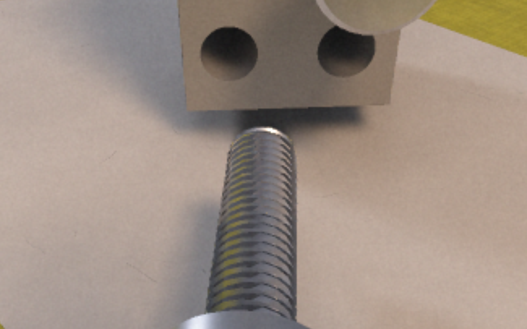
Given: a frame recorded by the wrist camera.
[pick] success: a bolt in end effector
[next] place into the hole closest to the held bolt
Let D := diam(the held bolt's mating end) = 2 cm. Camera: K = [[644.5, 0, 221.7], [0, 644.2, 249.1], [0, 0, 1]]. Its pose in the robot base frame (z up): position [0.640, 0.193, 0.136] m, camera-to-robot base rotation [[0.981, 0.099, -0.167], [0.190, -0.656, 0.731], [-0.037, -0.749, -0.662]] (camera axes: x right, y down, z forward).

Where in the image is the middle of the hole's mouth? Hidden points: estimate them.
(229, 54)

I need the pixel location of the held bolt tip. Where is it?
(262, 154)

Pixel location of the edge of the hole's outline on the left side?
(200, 56)

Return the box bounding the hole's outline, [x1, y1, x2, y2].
[200, 26, 257, 81]

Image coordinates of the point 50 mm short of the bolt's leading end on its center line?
(253, 277)

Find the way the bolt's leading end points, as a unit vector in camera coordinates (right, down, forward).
[0.09, -0.67, 0.74]

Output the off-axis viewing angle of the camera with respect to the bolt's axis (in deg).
34°

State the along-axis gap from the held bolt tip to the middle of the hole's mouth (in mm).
61.3 mm

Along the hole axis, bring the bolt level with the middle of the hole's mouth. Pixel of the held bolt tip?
(254, 60)

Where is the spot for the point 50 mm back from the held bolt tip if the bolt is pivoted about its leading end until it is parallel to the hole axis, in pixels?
(272, 276)

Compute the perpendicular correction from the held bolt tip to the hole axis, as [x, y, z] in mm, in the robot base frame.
[-8.9, -1.7, 2.4]

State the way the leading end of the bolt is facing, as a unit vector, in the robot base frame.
[-0.10, 0.99, 0.01]

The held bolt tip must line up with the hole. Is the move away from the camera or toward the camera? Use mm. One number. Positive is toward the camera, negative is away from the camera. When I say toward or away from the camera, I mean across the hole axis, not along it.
2.6

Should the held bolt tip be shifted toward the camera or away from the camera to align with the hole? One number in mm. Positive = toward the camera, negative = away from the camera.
2.6

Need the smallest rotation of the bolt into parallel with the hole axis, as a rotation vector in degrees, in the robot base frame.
[0, 0, 5]

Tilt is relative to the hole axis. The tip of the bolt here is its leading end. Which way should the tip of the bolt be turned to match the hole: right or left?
Left

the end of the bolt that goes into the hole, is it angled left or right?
right

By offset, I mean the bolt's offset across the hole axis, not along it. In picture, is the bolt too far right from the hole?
Yes

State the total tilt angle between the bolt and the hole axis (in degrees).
5°
